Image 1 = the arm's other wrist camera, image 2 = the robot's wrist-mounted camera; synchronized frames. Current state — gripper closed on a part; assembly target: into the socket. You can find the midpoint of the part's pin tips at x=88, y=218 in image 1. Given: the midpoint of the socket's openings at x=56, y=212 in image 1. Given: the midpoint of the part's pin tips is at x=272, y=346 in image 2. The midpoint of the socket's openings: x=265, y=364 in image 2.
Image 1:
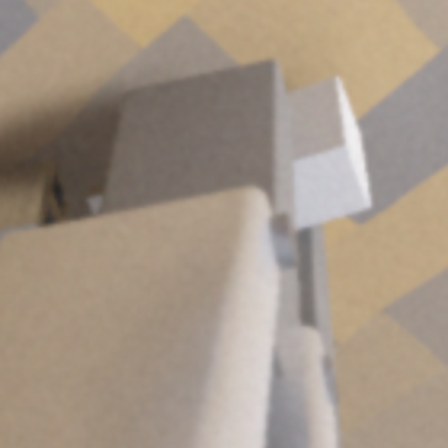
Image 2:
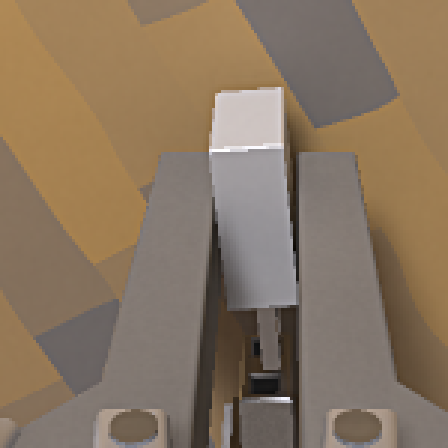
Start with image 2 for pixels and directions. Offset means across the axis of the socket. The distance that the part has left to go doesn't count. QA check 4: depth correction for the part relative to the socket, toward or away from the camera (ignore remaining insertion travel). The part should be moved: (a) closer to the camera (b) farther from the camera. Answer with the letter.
b
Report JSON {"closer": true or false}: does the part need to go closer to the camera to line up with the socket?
{"closer": false}
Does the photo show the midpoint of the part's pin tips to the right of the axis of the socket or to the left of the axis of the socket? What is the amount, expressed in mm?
right, 1 mm
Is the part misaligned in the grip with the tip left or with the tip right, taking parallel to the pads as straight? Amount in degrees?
right, 5 degrees
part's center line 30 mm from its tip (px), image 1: x=320, y=150
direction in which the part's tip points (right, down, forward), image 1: [-0.95, 0.31, 0.09]
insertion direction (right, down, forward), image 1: [-0.96, 0.26, 0.09]
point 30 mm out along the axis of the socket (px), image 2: x=257, y=170
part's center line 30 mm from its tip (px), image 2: x=250, y=147
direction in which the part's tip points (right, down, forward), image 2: [0.09, 0.94, 0.32]
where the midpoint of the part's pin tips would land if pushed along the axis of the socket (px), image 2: x=273, y=371
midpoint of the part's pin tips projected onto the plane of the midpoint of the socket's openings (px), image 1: x=57, y=225
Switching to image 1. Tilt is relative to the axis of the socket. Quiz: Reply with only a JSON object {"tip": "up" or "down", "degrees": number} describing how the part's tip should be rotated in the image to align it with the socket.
{"tip": "up", "degrees": 3}
